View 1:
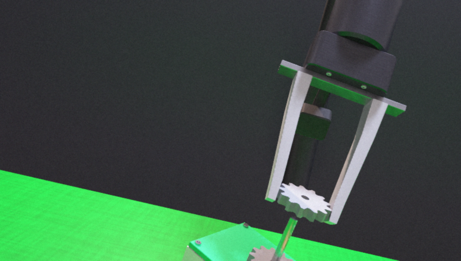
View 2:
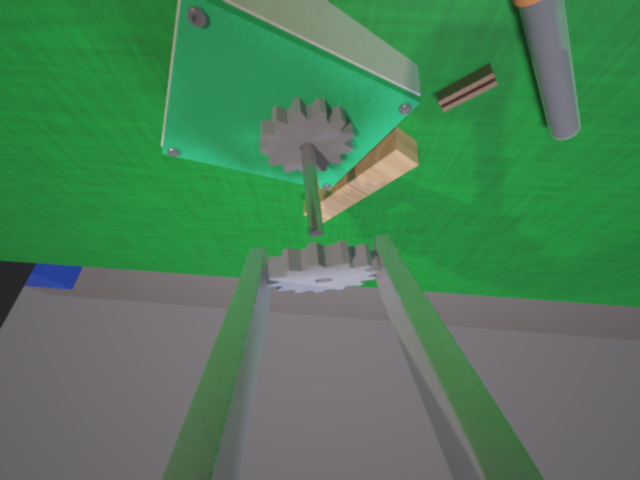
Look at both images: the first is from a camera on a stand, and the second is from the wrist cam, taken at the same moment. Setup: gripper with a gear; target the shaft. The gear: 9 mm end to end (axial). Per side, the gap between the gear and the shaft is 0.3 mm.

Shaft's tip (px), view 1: (294, 218)
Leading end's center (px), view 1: (301, 206)
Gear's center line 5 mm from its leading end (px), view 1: (303, 201)
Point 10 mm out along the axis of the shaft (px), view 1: (298, 208)
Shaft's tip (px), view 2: (316, 233)
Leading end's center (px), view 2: (321, 261)
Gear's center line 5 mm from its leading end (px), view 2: (322, 271)
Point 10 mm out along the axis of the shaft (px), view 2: (317, 253)
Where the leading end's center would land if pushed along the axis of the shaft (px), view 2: (319, 233)
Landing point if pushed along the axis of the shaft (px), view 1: (295, 218)
